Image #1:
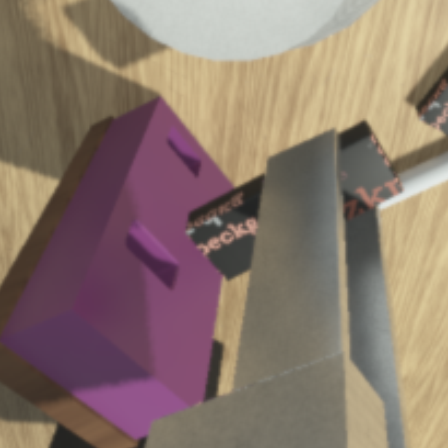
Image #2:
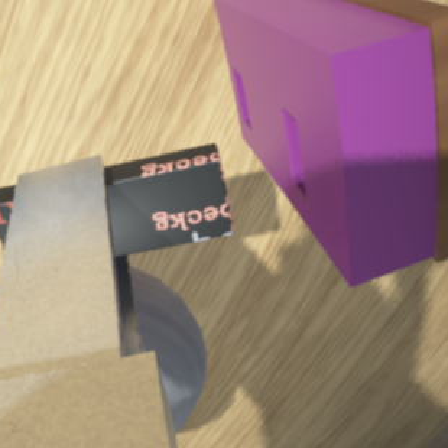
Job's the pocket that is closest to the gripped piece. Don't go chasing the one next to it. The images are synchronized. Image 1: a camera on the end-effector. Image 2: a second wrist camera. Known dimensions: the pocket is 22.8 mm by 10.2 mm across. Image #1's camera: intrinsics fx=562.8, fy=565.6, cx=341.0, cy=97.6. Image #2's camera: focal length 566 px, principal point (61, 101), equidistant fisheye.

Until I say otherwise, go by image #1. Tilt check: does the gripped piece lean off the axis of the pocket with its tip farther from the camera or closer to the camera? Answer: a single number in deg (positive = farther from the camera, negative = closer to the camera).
-5

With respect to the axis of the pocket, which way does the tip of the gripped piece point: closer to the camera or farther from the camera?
Closer

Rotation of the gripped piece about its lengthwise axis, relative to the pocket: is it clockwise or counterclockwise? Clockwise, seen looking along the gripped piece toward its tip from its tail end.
Clockwise

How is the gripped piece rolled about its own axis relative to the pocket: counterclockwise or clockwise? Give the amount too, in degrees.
Clockwise, 3 degrees

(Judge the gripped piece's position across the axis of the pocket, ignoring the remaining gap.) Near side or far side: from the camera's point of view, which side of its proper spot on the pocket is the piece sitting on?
Near side
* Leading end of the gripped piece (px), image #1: (207, 247)
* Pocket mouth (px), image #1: (153, 254)
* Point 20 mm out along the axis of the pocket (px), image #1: (208, 231)
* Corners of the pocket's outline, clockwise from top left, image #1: (135, 219), (178, 264), (172, 289), (126, 244)
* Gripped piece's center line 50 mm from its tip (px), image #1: (358, 169)
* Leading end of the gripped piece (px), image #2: (225, 188)
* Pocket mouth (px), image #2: (294, 155)
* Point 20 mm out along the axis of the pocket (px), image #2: (222, 176)
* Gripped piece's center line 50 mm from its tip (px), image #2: (33, 226)
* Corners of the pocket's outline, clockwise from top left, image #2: (282, 109), (295, 121), (306, 201), (293, 185)
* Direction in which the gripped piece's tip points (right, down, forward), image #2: [0.95, -0.22, -0.22]
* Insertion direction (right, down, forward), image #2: [0.96, -0.26, -0.11]
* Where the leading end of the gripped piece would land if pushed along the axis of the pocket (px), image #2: (304, 165)
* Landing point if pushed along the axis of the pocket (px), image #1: (148, 272)

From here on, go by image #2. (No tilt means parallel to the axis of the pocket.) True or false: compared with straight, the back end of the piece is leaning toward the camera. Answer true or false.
false

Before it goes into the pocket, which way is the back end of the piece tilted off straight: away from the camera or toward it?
The back end is tilted 6° away from the camera.
